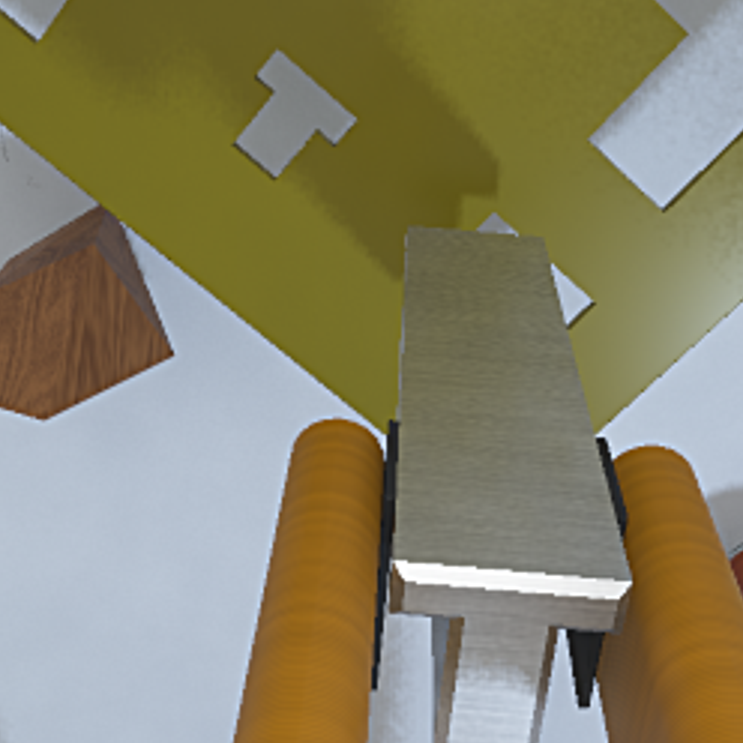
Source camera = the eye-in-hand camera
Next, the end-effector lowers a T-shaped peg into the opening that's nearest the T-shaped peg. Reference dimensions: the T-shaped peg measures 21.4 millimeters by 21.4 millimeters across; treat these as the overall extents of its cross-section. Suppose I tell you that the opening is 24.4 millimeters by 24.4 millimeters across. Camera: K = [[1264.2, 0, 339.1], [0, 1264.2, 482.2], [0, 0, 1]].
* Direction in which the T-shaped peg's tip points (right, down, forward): [0.06, -0.48, 0.87]
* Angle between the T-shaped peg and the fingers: 0°
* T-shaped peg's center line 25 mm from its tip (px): (472, 353)
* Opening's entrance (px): (496, 308)
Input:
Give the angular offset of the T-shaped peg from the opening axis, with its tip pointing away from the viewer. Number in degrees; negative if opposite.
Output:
-1
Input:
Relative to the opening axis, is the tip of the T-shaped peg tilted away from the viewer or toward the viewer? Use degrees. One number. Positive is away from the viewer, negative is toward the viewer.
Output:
-1
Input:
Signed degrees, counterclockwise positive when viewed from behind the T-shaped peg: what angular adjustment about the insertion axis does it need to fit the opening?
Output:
-37
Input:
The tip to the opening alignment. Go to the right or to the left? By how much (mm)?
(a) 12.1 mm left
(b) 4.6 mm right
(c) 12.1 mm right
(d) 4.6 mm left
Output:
b
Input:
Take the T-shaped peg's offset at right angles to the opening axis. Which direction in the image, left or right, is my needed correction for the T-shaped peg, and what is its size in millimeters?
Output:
Right, 4.6 mm
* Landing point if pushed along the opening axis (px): (466, 263)
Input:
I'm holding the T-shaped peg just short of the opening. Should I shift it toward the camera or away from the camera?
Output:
I should shift it away from the camera.
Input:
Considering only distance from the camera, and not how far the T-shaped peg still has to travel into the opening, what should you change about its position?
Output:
Move it farther from the camera
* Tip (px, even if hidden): (467, 292)
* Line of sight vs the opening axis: 20°
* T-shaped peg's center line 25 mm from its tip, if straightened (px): (469, 351)
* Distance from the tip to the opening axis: 9.8 mm
